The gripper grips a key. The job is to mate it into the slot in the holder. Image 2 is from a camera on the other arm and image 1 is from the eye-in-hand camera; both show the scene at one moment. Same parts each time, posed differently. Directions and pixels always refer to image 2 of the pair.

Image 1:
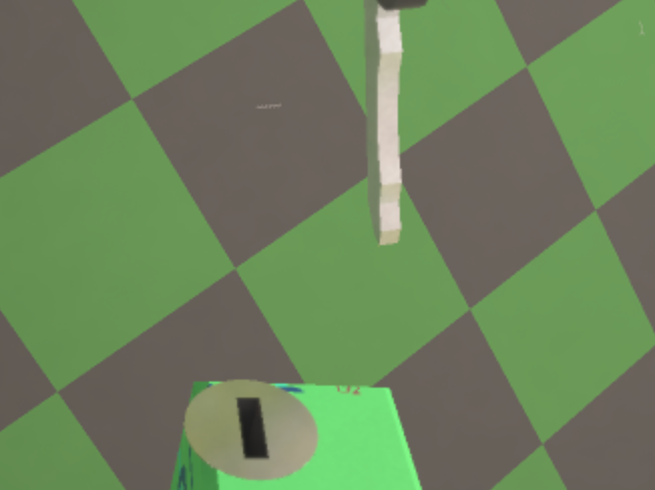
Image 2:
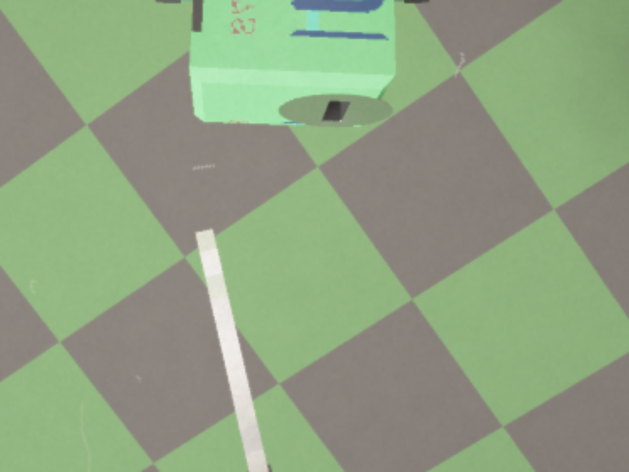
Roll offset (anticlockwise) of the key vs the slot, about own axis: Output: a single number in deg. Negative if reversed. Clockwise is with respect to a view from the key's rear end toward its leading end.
1.3
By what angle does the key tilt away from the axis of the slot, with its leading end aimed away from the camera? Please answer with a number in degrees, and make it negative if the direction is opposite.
-1.3
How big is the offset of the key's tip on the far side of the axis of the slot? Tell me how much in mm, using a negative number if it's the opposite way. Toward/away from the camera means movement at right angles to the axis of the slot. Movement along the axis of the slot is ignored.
18.5
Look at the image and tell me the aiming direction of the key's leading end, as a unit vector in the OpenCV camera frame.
[-0.25, -0.94, 0.22]
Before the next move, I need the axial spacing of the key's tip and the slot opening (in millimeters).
13.0 mm

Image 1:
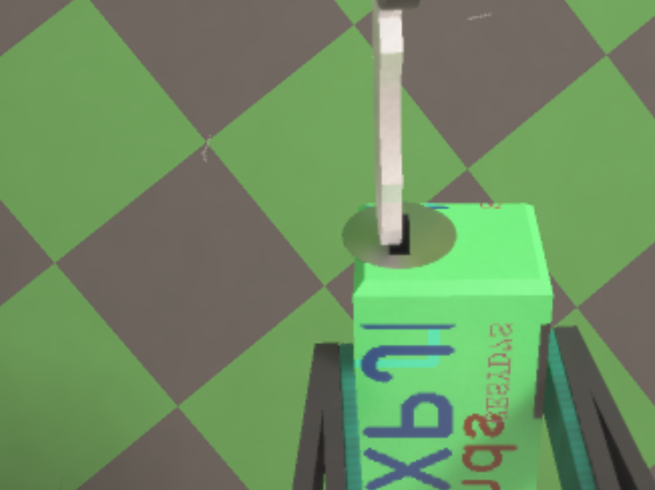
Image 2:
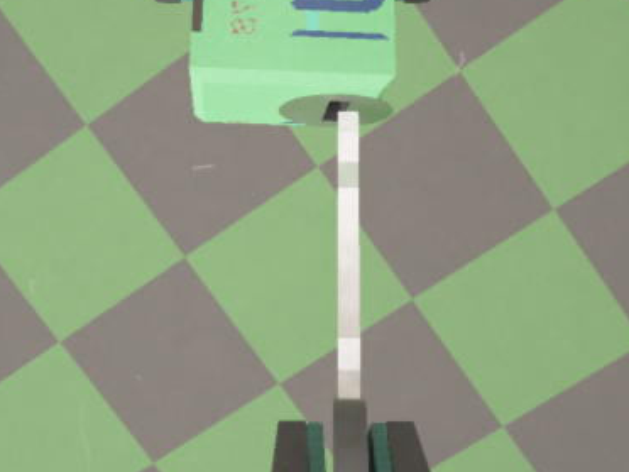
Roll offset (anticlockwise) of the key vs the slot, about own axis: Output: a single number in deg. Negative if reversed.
7.7
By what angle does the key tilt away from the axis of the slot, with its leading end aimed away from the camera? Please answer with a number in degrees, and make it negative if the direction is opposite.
0.0
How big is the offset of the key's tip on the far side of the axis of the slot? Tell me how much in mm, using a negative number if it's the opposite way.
-2.3
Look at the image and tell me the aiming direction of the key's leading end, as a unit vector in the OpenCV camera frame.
[0.01, -0.97, 0.26]
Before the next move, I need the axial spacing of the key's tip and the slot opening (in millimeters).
1.2 mm

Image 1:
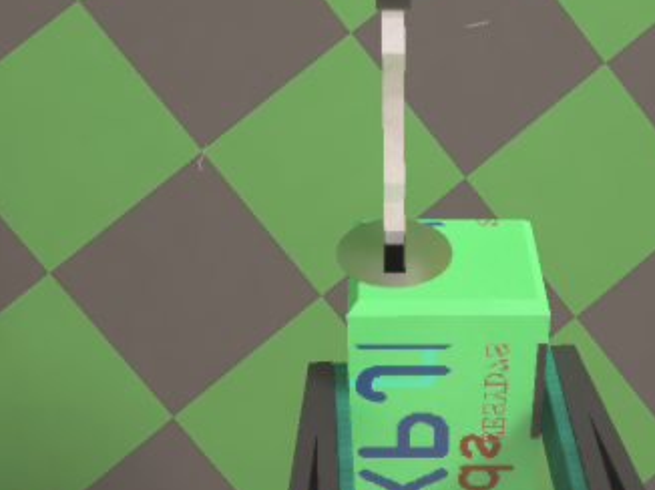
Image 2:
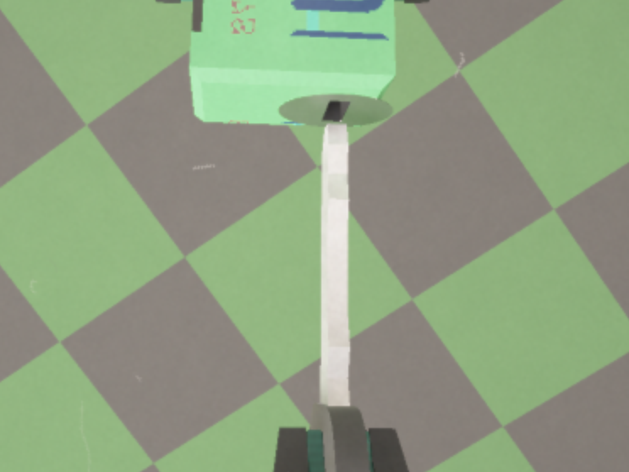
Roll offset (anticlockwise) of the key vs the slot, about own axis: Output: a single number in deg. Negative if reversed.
0.0
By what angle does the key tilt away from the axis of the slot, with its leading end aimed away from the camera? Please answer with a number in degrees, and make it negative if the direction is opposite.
0.0
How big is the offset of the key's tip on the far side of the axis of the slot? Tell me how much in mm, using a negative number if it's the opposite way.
0.0
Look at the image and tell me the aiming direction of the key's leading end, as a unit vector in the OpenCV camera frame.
[0.01, -0.97, 0.26]
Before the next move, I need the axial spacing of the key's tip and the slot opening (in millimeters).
2.1 mm
